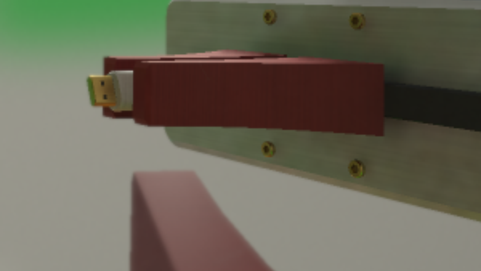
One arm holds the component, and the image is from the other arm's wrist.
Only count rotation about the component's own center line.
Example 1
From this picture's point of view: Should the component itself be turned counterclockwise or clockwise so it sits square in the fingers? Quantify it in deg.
Clockwise, 20°
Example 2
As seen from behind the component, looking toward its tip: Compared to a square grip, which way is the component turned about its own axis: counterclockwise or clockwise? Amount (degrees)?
Clockwise, 20°
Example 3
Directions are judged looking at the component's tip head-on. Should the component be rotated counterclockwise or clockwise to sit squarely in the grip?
Clockwise
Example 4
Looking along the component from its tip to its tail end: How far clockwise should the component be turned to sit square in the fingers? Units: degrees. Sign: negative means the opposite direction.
20
